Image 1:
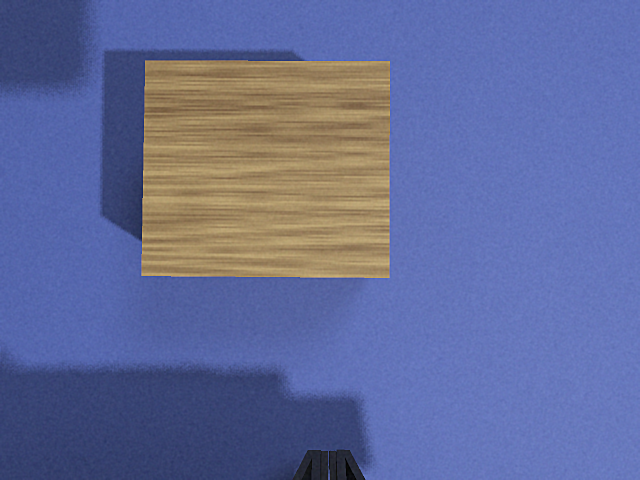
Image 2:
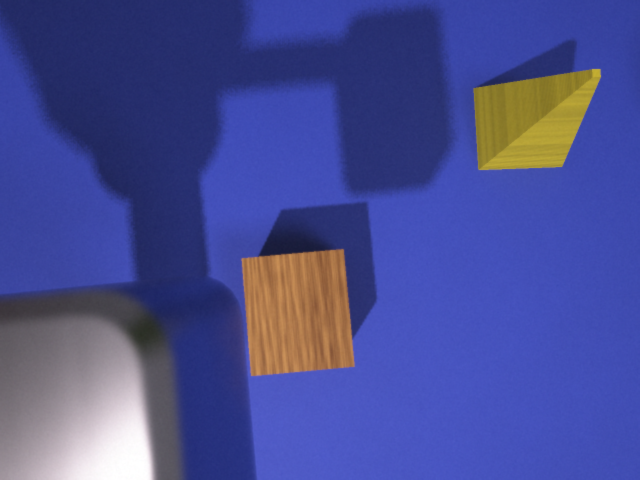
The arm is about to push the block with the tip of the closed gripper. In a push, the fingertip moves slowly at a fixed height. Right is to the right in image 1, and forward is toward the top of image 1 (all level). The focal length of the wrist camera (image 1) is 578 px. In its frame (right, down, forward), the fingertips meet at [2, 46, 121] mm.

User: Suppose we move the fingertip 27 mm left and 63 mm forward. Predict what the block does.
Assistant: It slides, and turns clockwise by about 40° (seen from above).
